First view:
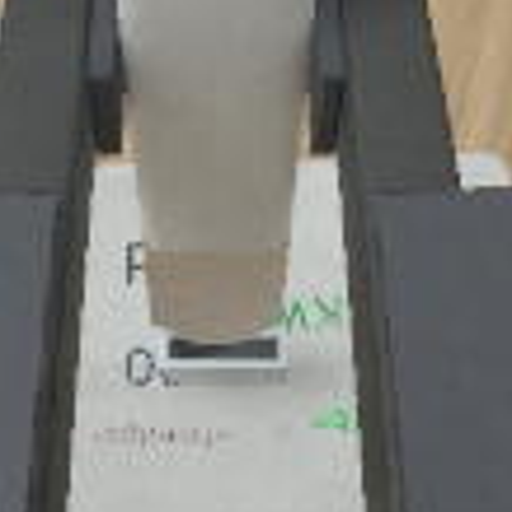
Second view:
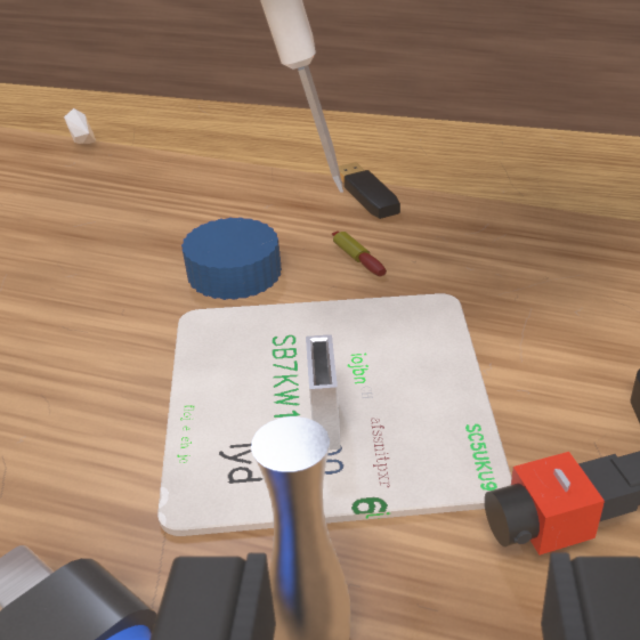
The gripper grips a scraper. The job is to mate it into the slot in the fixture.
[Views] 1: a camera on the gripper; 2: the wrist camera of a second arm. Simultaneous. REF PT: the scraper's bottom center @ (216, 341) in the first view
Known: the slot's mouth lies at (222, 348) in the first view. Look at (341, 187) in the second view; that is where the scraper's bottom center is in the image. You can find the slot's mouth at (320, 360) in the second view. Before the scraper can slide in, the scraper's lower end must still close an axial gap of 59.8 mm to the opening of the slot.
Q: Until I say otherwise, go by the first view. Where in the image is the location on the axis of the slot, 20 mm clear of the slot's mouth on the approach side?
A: (217, 332)
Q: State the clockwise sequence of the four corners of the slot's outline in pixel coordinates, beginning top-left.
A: (169, 339), (276, 338), (276, 357), (169, 358)
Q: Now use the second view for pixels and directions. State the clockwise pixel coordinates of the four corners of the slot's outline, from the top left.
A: (312, 339), (325, 338), (330, 383), (315, 384)
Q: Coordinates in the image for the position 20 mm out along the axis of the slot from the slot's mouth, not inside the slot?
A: (317, 310)
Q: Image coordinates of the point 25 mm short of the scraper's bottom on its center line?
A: (314, 101)
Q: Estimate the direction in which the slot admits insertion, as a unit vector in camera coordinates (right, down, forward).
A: [-0.01, 0.74, 0.68]
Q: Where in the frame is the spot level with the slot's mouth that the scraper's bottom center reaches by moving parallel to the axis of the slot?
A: (348, 354)
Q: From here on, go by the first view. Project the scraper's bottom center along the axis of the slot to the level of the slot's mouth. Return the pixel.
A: (232, 389)
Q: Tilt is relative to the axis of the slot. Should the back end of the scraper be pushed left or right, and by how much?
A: Left, 3°
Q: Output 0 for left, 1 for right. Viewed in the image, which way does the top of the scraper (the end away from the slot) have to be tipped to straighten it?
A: 0
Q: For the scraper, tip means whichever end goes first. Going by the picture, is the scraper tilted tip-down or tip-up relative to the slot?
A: tip-down
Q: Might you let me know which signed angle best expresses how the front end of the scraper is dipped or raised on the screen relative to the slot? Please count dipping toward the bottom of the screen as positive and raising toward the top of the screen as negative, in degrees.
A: +14°
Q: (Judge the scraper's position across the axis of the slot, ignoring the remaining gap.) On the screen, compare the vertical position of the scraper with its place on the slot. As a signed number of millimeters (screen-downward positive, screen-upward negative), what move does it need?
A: -9.1 mm
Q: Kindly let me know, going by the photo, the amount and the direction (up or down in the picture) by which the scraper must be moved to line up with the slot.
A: Up, 9.1 mm
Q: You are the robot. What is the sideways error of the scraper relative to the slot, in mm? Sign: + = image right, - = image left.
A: +2.0 mm
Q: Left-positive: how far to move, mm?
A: 2.0 mm
